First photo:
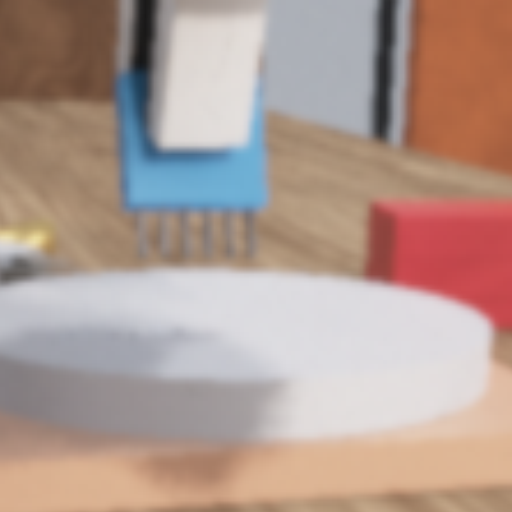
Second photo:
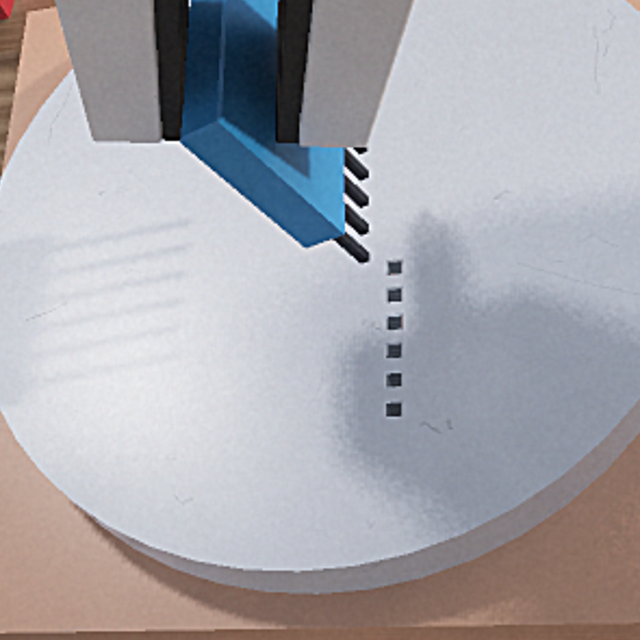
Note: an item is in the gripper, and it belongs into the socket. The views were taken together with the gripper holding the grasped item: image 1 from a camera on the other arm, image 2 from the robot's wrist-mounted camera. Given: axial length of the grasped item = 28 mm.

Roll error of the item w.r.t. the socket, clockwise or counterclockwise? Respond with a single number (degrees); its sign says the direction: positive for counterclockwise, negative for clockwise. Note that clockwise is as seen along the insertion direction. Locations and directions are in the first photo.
2
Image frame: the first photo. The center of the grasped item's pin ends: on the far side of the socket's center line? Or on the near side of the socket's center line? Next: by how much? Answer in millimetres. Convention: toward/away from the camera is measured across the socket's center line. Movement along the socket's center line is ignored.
4.2 mm to the far side
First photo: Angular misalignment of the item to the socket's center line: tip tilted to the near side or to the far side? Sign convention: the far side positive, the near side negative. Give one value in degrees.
-19
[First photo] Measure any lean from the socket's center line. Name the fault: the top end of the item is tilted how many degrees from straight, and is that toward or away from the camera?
19 degrees away from the camera
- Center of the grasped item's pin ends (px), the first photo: (197, 257)
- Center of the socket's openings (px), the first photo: (122, 332)
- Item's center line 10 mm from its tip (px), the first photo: (194, 192)
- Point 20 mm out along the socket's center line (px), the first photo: (123, 200)
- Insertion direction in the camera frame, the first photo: [-0.01, 0.95, 0.32]
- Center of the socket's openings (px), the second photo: (393, 336)
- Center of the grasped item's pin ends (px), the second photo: (364, 189)
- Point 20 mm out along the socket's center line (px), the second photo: (356, 240)
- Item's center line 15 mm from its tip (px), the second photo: (284, 112)
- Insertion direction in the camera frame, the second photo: [0.30, 0.40, 0.87]
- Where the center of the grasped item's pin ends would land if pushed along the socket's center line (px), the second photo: (383, 243)
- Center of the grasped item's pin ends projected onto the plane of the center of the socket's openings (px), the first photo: (196, 327)
